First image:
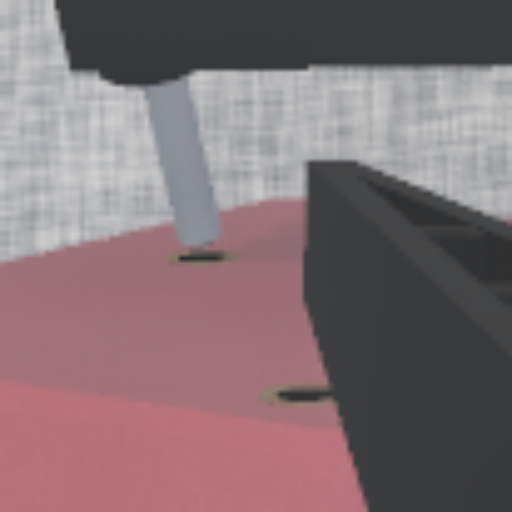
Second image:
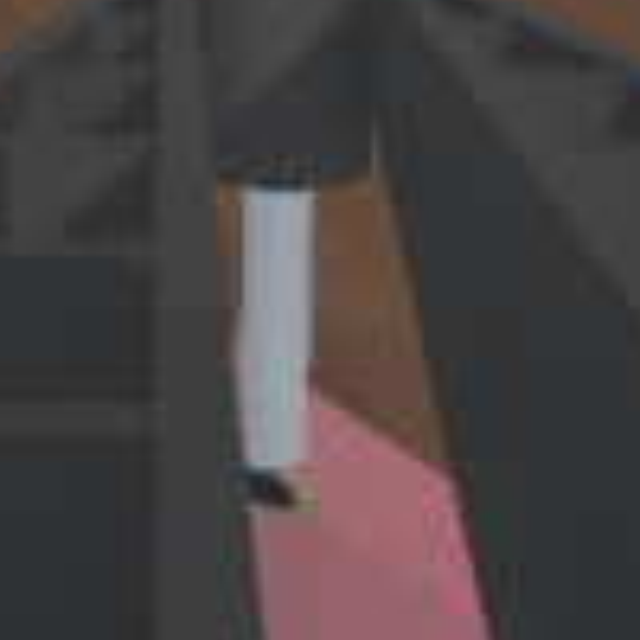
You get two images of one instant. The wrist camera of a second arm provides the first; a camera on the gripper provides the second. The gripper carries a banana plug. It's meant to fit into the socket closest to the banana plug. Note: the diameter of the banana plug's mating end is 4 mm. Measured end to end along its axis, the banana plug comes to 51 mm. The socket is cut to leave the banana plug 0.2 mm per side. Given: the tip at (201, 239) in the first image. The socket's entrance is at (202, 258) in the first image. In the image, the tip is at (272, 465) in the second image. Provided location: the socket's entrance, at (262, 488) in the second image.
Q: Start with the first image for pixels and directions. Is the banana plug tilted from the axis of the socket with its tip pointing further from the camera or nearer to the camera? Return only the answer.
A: Further
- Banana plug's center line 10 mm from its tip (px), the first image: (178, 139)
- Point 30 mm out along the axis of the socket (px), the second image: (454, 41)
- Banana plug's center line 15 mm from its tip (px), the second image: (277, 216)
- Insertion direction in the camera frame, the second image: [-0.37, 0.90, 0.22]
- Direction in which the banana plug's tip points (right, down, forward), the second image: [-0.02, 0.99, 0.11]
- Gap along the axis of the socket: 1.6 mm
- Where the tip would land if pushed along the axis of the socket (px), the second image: (262, 488)
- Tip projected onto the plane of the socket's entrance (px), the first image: (201, 258)
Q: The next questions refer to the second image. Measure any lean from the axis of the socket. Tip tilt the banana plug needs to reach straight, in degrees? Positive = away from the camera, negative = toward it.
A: +4°
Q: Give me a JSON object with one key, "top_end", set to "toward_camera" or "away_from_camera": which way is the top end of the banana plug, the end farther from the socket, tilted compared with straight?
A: {"top_end": "away_from_camera"}
